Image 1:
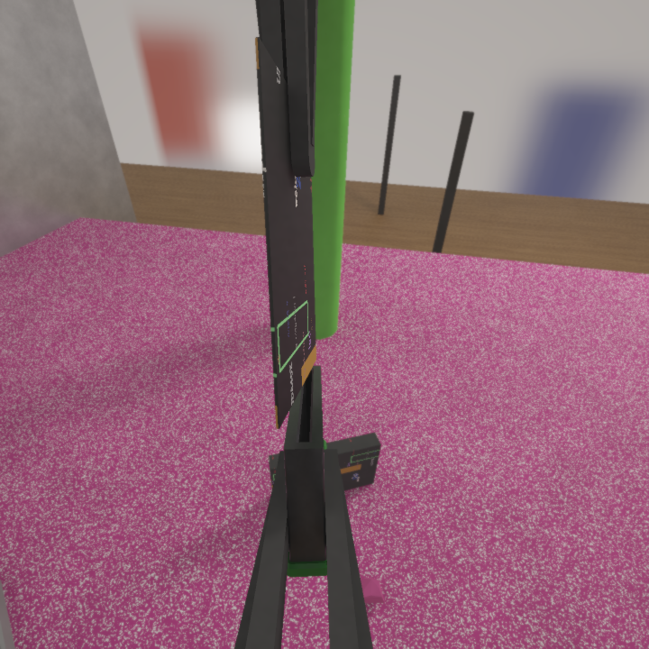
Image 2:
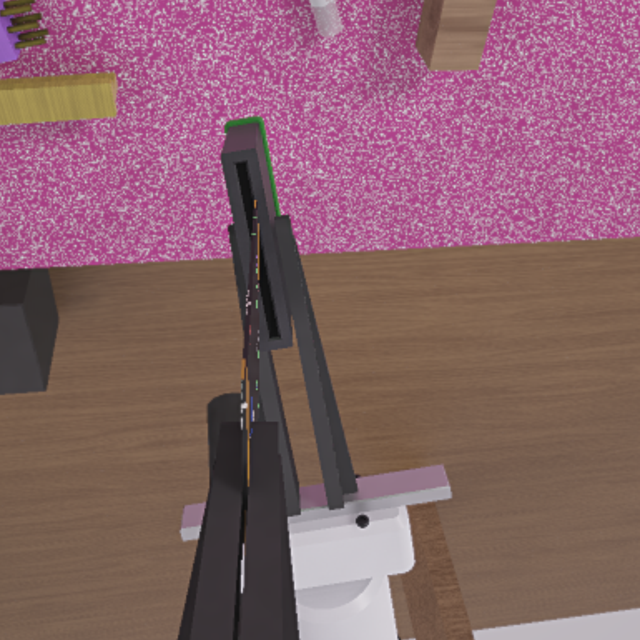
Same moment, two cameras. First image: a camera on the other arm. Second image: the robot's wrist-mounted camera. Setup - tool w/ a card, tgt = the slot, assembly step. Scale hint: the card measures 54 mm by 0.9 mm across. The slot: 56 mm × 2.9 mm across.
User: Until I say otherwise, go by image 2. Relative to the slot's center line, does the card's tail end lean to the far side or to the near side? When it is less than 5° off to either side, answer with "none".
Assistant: none

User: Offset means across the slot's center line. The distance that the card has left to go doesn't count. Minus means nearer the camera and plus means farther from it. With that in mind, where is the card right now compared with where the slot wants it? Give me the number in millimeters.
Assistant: +7.8 mm

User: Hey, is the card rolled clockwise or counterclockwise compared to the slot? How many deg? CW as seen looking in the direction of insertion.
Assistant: clockwise, 10°

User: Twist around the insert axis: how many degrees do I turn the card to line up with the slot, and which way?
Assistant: 10°, counterclockwise

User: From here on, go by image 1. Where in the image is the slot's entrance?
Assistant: [306, 397]

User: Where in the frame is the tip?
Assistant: [300, 386]

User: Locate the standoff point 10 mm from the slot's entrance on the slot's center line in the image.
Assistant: [305, 369]

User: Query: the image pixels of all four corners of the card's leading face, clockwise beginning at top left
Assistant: [313, 360], [315, 361], [281, 426], [277, 426]

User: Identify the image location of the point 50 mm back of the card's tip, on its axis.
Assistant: [294, 226]

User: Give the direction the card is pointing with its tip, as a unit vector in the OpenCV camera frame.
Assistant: [0.02, 0.98, 0.22]

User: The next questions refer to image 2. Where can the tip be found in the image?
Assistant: [257, 289]

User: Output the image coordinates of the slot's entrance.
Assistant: [257, 254]

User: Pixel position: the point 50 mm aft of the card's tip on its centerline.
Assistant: [252, 394]

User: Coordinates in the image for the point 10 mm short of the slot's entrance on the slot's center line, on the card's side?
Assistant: [257, 268]

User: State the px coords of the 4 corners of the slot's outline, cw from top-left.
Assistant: [235, 164], [245, 162], [279, 337], [269, 339]

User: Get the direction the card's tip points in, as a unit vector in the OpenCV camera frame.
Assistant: [-0.03, -0.24, 0.97]

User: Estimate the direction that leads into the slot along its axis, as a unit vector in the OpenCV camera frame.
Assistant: [-0.02, -0.24, 0.97]

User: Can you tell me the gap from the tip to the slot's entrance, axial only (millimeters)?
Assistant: 7.1 mm

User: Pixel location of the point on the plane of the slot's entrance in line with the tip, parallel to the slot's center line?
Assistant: [257, 278]

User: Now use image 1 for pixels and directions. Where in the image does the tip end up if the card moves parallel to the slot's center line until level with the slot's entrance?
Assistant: [301, 407]

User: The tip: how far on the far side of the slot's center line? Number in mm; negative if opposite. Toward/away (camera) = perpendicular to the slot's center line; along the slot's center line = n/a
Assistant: -7.6
